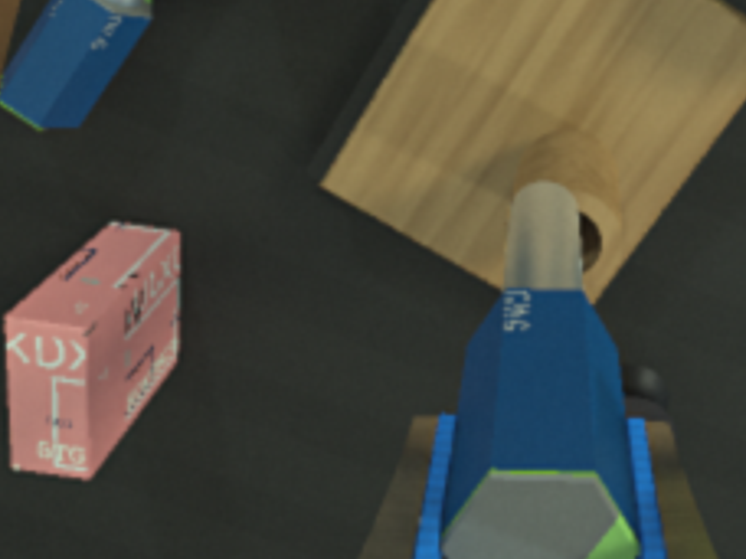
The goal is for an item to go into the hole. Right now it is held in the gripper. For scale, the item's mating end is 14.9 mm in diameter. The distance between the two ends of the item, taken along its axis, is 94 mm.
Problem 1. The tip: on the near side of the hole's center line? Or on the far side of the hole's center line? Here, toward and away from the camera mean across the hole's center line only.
Near side
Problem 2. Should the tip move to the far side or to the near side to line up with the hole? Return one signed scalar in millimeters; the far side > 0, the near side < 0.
12.0
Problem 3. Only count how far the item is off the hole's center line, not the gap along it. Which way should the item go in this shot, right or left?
It should go right.
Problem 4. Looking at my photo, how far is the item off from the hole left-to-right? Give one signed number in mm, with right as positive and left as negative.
-4.9 mm
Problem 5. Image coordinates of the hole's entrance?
x=563, y=243
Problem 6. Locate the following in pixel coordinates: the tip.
x=544, y=209
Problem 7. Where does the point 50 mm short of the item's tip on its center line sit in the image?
x=542, y=340
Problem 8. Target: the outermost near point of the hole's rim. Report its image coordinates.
x=566, y=207
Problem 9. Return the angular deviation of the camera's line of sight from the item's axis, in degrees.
25°
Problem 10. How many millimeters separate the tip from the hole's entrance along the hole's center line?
8.1 mm
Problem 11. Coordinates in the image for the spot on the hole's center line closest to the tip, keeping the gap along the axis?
x=561, y=260
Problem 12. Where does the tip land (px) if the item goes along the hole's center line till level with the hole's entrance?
x=546, y=194
